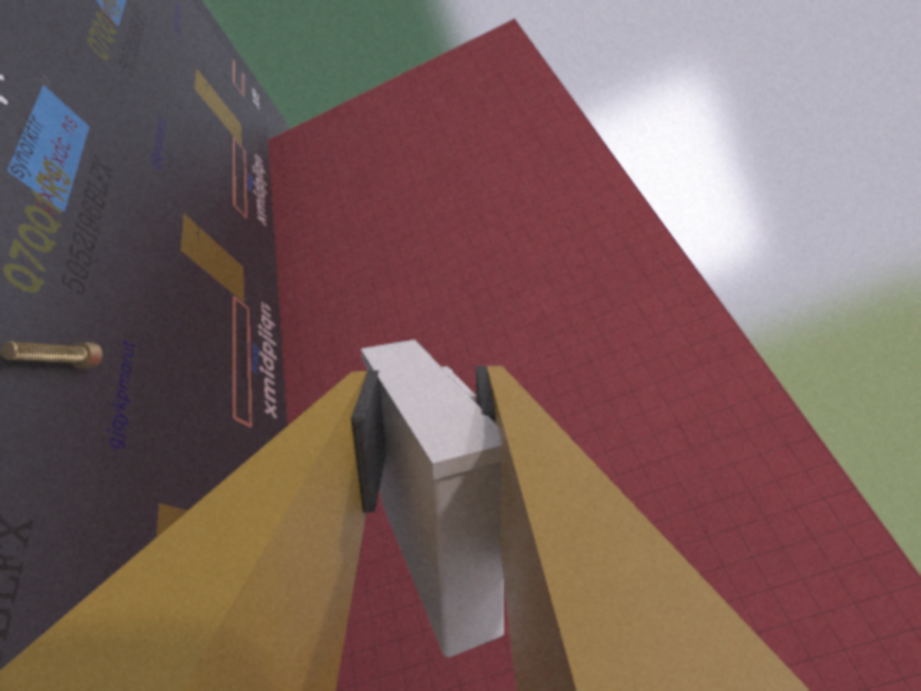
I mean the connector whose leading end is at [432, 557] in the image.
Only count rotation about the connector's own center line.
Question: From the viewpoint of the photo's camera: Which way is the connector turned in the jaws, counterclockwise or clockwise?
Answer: counterclockwise

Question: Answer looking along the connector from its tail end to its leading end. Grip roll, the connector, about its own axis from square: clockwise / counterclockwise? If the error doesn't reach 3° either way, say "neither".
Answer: counterclockwise

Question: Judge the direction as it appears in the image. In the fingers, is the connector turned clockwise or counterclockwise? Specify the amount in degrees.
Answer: counterclockwise, 20.9°

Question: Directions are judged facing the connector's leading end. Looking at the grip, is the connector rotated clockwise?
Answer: yes
